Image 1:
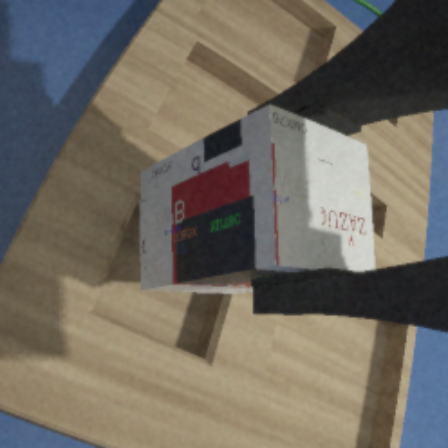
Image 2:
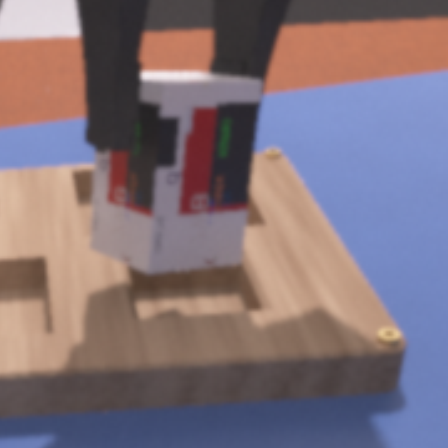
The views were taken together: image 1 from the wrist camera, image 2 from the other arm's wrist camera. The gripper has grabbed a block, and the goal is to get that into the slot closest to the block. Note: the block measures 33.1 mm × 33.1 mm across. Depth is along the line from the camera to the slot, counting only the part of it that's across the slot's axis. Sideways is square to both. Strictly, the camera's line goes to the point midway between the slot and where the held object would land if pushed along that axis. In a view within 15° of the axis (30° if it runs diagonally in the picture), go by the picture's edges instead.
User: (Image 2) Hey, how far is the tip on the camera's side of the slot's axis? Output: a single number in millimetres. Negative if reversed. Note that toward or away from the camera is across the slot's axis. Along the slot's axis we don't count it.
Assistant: 4.0
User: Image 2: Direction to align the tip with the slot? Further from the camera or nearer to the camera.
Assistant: Further
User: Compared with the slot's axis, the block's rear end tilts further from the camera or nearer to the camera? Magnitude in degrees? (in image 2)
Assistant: Further, 12 degrees
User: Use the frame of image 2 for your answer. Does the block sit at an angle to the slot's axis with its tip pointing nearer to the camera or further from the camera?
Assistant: Nearer
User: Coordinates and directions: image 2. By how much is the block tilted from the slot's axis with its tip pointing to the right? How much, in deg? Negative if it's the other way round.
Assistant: -3
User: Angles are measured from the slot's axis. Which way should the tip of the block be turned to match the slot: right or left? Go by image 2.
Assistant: Right
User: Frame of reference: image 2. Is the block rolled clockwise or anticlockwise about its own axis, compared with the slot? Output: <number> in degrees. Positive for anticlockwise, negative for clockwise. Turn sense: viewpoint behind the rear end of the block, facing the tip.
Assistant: 26
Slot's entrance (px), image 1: (172, 278)
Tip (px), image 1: (190, 235)
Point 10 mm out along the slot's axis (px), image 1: (186, 268)
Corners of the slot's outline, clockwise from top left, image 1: (139, 200), (238, 254), (207, 358), (94, 308)
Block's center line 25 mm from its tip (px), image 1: (247, 218)
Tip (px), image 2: (164, 256)
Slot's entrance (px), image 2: (192, 282)
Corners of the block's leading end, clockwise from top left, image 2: (89, 248), (177, 240), (241, 263), (148, 273)
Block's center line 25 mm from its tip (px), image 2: (171, 171)
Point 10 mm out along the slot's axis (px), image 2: (193, 253)
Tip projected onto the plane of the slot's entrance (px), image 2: (163, 288)
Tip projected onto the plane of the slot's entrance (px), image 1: (174, 247)
